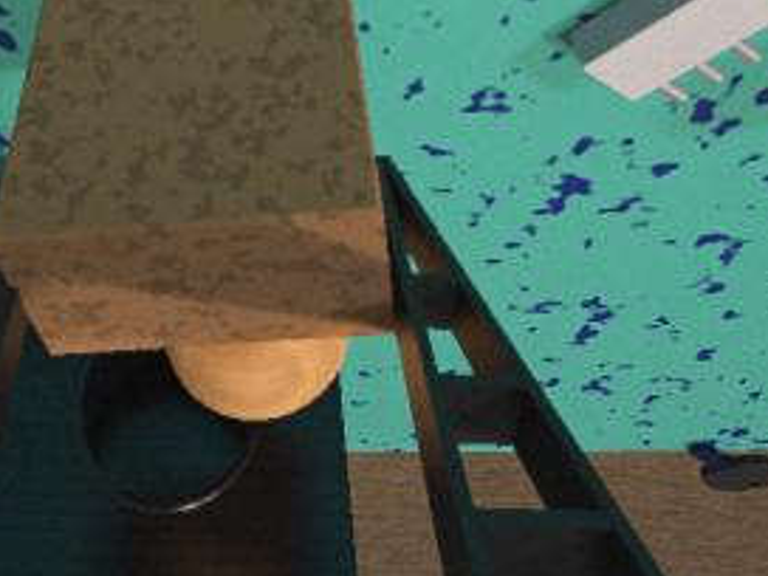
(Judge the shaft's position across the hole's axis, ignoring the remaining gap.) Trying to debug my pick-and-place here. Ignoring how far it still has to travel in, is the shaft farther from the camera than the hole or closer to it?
Closer

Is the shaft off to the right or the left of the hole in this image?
The right

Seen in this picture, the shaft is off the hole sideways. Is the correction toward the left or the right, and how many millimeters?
Toward the left, 15.4 mm

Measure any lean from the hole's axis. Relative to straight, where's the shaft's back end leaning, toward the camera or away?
It's leaning away from the camera.

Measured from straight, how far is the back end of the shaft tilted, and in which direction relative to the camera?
2°, away from the camera

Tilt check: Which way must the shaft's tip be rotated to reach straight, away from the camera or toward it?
The tip must be rotated 2° away from the camera.

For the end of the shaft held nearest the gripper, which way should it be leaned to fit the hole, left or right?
right
